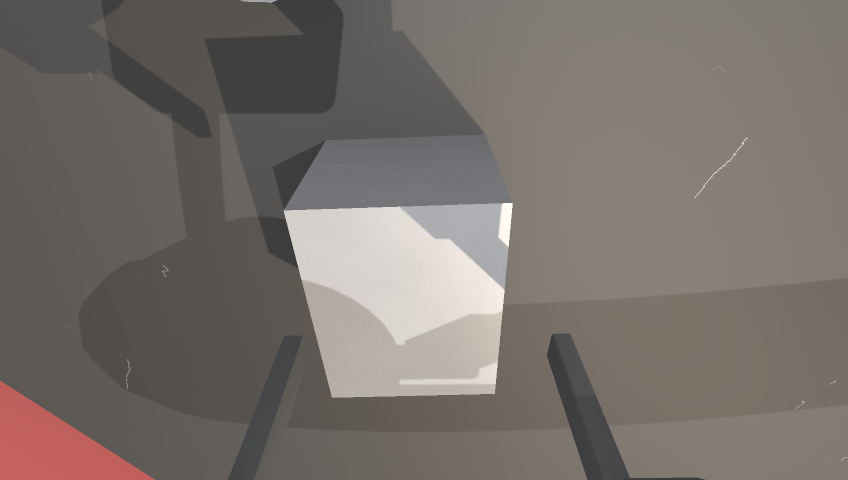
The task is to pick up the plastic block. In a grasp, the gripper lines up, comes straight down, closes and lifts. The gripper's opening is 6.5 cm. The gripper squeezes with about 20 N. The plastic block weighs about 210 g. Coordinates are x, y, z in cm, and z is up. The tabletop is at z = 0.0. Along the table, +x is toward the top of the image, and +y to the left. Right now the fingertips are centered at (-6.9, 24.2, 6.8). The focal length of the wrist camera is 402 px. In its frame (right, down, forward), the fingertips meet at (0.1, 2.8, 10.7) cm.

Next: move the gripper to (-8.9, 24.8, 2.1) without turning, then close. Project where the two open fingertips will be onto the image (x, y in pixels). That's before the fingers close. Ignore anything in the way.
(330, 291) and (495, 290)

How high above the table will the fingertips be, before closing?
2.1 cm

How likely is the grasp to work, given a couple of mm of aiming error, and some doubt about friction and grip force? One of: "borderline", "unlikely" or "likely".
likely
